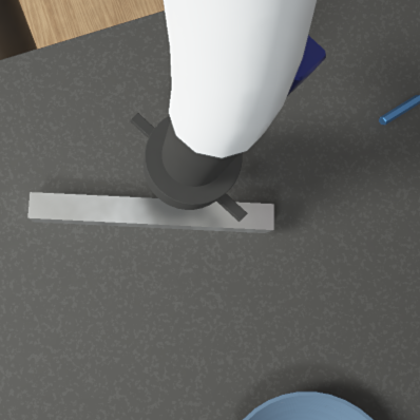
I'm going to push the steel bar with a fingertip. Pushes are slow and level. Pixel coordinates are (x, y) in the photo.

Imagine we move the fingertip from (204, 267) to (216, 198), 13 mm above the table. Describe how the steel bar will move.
It slides, and turns counterclockwise by about 15° (seen from above).
